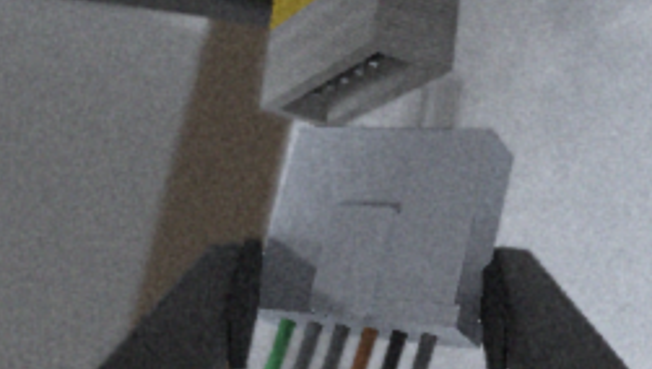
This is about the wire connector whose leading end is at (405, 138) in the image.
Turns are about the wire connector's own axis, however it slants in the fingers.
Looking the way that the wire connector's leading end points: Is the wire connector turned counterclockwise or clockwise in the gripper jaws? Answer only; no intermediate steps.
Counterclockwise

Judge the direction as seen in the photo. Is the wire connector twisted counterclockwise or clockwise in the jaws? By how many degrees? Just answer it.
27° counterclockwise

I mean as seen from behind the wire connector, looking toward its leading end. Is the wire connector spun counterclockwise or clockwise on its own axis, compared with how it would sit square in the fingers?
Counterclockwise
